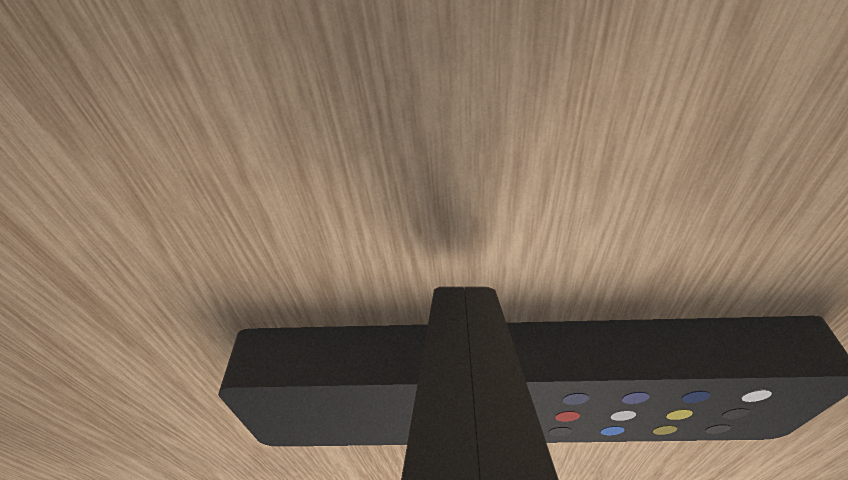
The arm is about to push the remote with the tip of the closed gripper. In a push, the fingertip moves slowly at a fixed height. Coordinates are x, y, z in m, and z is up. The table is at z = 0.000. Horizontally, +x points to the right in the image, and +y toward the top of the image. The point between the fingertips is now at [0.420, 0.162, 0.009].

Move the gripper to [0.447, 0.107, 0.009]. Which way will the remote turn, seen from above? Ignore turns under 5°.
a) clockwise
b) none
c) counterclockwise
b

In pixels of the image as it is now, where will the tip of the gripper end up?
[538, 398]

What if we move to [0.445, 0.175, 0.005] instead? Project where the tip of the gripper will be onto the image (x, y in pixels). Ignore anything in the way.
[582, 244]

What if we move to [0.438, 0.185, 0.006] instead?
[563, 216]
